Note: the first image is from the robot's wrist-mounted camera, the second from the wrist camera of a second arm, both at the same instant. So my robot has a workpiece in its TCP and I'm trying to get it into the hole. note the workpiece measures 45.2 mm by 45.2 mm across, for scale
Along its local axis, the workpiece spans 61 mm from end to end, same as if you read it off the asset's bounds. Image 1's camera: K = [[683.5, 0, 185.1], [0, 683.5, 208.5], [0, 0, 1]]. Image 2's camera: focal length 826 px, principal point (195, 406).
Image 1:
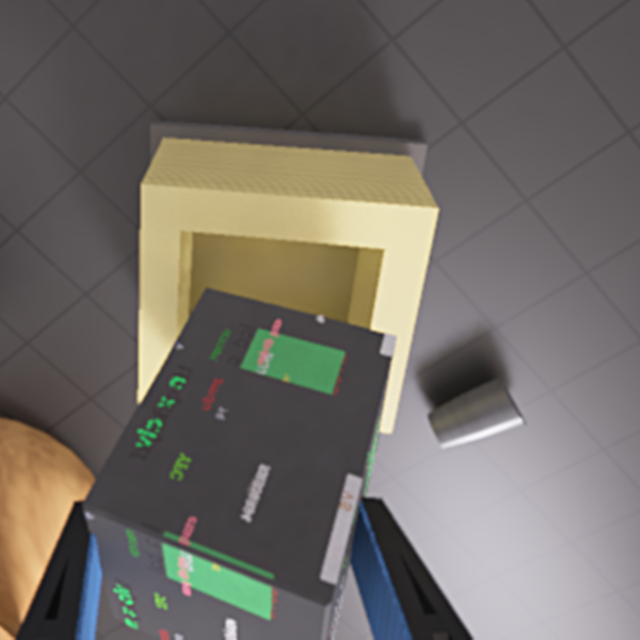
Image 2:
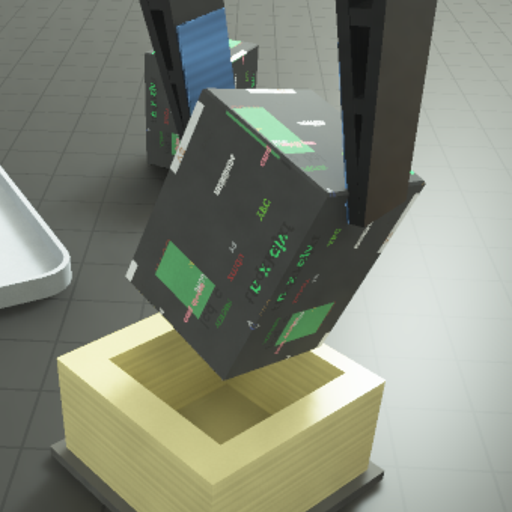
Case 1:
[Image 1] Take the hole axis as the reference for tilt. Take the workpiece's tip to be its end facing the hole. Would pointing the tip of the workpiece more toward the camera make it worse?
Yes
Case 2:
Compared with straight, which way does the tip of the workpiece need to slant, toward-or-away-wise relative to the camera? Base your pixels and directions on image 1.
Away from the camera
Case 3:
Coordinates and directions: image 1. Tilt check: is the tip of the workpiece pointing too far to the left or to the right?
right
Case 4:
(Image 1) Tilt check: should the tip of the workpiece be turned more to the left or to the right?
left
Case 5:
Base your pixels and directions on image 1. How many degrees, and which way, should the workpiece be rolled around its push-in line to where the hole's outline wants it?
2° clockwise.
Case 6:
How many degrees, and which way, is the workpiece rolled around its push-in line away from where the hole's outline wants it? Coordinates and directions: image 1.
2° counterclockwise.
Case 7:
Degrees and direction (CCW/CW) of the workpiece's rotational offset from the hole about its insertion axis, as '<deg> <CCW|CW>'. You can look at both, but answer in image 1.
2 CCW
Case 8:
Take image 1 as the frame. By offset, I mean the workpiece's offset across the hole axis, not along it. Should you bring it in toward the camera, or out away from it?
In toward the camera
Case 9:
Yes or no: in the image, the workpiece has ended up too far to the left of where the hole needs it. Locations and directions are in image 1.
No
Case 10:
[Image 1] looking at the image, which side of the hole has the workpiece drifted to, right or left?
right
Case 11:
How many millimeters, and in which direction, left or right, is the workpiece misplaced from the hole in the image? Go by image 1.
5.5 mm, right
